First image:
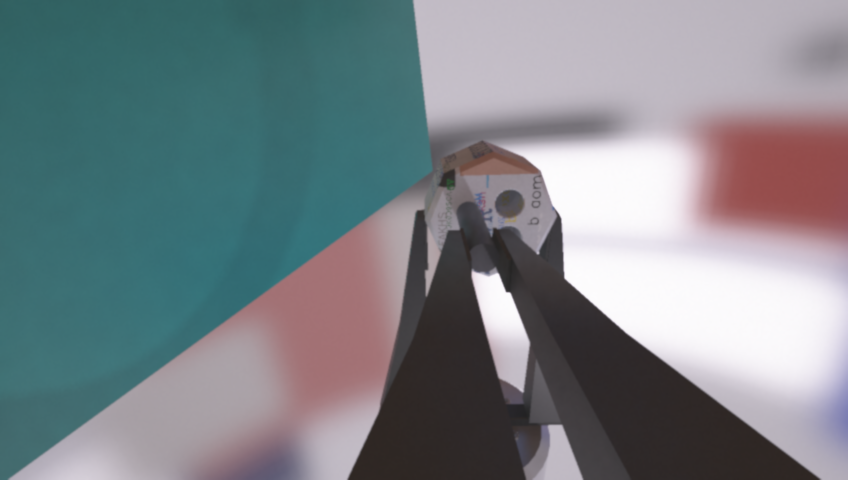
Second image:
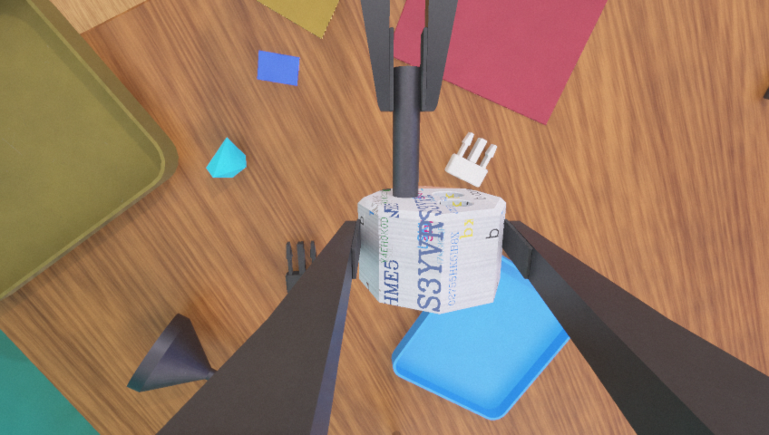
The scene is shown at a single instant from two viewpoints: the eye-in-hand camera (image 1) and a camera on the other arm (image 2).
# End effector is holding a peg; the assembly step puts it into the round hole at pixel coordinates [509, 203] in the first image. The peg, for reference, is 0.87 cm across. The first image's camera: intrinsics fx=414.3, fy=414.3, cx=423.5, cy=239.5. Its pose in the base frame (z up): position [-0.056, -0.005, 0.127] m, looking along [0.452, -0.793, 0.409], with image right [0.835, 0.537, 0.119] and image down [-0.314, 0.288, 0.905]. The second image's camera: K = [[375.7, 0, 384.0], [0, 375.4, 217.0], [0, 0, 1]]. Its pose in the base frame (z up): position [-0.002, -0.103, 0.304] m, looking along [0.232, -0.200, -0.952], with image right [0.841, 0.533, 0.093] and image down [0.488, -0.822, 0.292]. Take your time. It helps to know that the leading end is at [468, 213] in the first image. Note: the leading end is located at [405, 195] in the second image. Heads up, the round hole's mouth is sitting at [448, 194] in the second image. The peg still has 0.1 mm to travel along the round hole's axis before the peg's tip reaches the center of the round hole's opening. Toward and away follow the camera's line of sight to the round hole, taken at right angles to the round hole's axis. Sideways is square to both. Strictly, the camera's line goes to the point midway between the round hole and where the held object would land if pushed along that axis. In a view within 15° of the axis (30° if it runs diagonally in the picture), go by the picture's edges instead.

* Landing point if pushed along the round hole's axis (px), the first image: [468, 212]
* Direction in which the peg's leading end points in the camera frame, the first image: [-0.01, -0.37, 0.93]
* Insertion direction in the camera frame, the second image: [0.00, 0.97, 0.25]
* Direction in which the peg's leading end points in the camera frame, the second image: [0.00, 0.97, 0.25]
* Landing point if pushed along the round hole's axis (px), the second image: [405, 195]
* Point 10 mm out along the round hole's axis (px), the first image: [515, 212]
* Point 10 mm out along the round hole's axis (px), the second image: [449, 165]
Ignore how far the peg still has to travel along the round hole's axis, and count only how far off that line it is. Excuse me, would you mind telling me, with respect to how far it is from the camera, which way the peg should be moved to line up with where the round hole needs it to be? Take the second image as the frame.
Farther from the camera
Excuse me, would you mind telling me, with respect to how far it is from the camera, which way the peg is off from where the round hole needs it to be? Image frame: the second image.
Too near the camera
